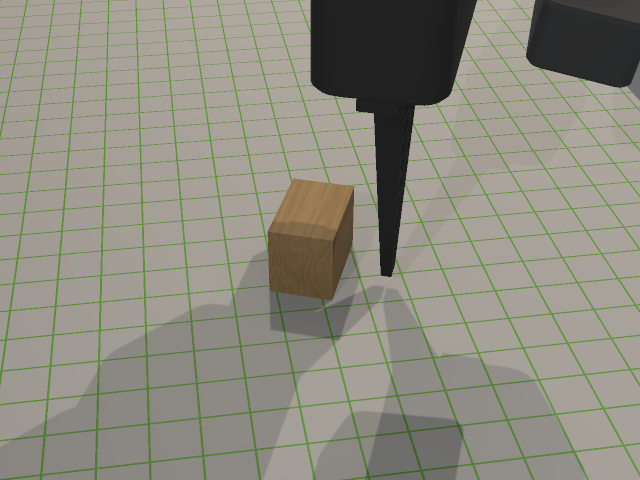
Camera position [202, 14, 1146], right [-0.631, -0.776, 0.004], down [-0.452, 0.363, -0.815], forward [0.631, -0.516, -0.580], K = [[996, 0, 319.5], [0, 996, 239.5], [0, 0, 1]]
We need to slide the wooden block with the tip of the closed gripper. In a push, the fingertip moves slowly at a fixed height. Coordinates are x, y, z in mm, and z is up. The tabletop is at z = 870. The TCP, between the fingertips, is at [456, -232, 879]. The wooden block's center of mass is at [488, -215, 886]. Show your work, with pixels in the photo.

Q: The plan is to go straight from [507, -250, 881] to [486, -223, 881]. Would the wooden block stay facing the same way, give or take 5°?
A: Center of mass: [312, 238]
Path: [344, 202] to [329, 242]
Looking along the push, its line passes 7 mm left of the center of mass.
Pushing on the left turns it clockwise.
Answer: No
